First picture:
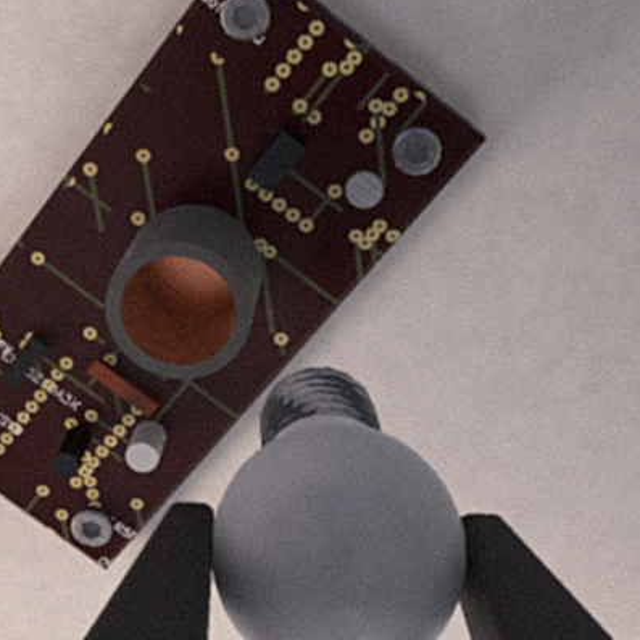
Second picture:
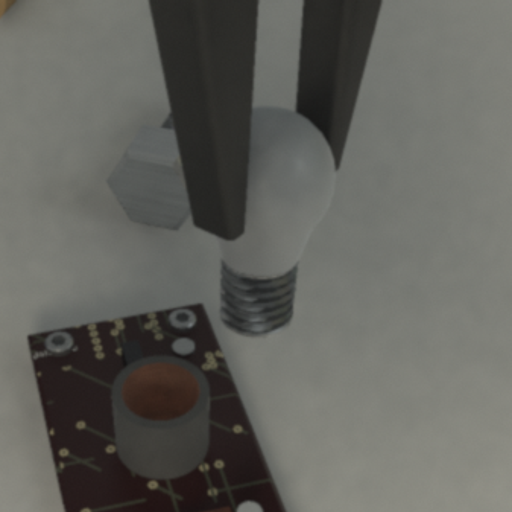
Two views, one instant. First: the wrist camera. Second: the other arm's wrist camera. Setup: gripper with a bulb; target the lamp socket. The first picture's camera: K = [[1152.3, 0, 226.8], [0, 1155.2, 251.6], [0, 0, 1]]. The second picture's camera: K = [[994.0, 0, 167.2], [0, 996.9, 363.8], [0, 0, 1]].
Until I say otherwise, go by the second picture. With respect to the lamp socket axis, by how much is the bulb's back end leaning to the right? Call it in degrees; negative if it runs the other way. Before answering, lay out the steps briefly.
Leading end at [255, 316]
30 mm back along its center line: [266, 145]
If it were straight, that would be at [266, 159]
The difference has a component of 1.3 px to the right
At about 7.2 px/mm, that's 1.3 / 7.2 = 0.2 mm
Its back end leans asin(0.2 / 30) = 0° that way
Final answer: 0

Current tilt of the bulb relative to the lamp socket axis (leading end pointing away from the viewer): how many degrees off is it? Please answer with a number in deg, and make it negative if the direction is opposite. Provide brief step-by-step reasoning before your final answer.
Leading end at [255, 316]
30 mm back along its center line: [266, 145]
If it were straight, that would be at [266, 159]
The difference has a component of 14.9 px away from the viewer
At about 4.18 px/mm, that's 14.9 / 4.18 = 3.6 mm
Its back end leans asin(3.6 / 30) = 7° that way, so its leading end points toward the viewer
Final answer: -7

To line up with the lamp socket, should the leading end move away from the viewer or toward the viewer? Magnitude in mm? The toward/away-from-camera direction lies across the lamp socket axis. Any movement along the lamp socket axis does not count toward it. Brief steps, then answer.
The second picture: leading end at [255, 316], lamp socket at [160, 391]
The first picture: leading end at [318, 420], lamp socket at [177, 311]
Let g be the gap along the axis, d the offset away from the second picture's camera, and s the offset to the right in the second picture
s ≈ 15.1 mm
In the second picture it looks 11.4 mm out along the axis: 0.67 g + 0.74 d - 0.05 s = 11.4
In the first picture it looks 4.8 mm out along the axis: 0.41 g - 0.77 d + 0.49 s = 4.8
Solving: g = 9.1 mm, d = 8.2 mm
Final answer: Toward, 8.2 mm
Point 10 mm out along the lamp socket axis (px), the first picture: [162, 350]
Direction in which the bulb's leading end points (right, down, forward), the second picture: [0.01, 0.77, 0.64]
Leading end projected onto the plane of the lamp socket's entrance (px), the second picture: [253, 356]
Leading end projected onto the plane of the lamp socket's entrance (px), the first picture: [321, 380]

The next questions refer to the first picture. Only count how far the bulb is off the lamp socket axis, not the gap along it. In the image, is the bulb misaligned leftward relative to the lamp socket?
No

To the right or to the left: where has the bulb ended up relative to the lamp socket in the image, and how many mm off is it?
To the right, 16.7 mm
